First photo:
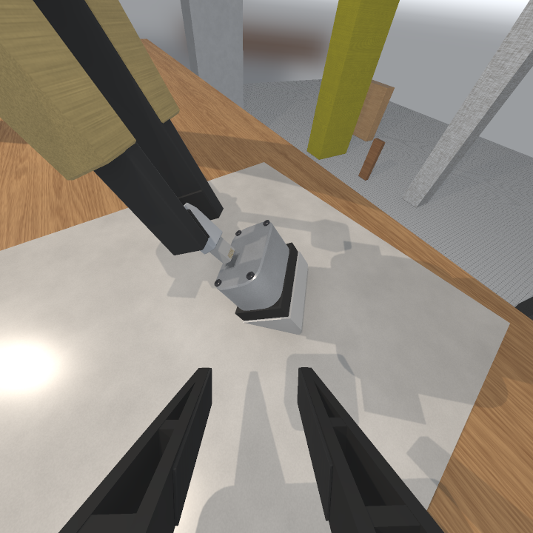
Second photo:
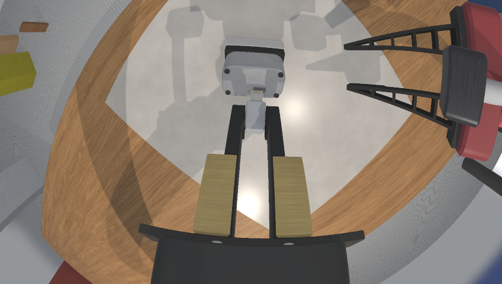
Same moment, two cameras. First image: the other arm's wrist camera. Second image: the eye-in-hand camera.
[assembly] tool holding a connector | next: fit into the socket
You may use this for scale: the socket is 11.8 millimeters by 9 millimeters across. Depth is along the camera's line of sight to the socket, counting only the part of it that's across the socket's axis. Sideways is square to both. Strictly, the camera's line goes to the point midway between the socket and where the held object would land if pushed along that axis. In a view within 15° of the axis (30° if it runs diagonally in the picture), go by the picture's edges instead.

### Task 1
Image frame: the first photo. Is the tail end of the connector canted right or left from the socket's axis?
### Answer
Left
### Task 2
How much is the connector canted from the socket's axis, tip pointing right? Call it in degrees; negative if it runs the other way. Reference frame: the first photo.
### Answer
+5
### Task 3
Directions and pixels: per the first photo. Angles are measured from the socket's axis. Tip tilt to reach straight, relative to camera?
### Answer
7° away from the camera.
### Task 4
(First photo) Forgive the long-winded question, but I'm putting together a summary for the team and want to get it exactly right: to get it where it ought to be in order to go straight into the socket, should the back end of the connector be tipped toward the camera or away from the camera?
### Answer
Toward
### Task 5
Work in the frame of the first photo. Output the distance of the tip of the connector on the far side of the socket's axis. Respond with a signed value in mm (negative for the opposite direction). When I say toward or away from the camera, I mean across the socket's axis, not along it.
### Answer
+3
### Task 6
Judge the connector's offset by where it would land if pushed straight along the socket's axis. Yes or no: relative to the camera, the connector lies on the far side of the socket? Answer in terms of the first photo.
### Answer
Yes
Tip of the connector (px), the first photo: (230, 257)
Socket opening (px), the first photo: (232, 261)
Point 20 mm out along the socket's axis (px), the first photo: (213, 241)
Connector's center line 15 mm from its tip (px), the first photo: (214, 243)
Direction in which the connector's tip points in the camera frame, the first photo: [0.63, 0.60, 0.50]
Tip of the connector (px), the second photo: (256, 92)
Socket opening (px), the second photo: (259, 90)
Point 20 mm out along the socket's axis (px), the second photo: (259, 104)
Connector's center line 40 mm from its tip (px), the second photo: (254, 127)
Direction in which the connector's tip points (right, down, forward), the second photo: [0.06, -0.90, 0.43]
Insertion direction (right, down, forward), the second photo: [0.03, -0.83, 0.56]
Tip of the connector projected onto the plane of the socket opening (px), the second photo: (256, 90)
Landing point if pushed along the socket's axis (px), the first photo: (232, 259)
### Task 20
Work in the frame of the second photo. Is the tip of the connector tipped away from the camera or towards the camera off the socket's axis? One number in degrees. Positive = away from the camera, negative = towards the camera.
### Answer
-9
